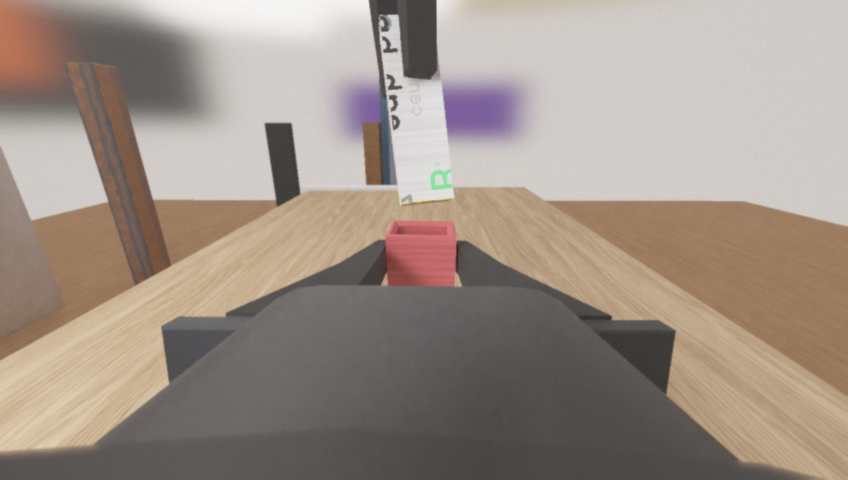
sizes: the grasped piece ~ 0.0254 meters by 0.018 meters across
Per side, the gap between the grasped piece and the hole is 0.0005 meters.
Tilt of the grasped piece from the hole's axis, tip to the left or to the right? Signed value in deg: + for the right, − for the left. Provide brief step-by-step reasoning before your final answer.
Tip at (425, 202)
50 mm back along its center line: (414, 102)
If it were straight, that would be at (426, 94)
The difference has a component of 12.3 px to the left
At about 2.1 px/mm, that's 12.3 / 2.1 = 5.9 mm
Its rear end leans asin(5.9 / 50) = 7° that way, so its tip points to the right
Answer: 7
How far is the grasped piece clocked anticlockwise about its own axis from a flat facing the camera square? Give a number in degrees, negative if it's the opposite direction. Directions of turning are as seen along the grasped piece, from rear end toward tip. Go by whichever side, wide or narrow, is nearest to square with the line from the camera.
7
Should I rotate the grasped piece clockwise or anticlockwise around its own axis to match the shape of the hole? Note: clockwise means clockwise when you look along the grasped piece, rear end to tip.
Clockwise
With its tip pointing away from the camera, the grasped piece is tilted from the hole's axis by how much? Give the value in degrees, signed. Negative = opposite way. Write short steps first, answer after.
If it were straight, the grasped piece would be seen about 77° from end-on
It's seen about 94° from end-on
Its rear end leans 94 - 77 = 17° further from the camera, so its tip points nearer to the camera
Answer: -17
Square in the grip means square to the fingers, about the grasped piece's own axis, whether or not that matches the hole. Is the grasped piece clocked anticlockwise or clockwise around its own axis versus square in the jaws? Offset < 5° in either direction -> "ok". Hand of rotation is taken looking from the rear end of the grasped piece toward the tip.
Clockwise
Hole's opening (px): (422, 227)
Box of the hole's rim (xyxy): [394, 222, 448, 233]
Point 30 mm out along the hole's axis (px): (422, 168)
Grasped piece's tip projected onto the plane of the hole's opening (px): (425, 227)
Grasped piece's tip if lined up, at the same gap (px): (422, 202)
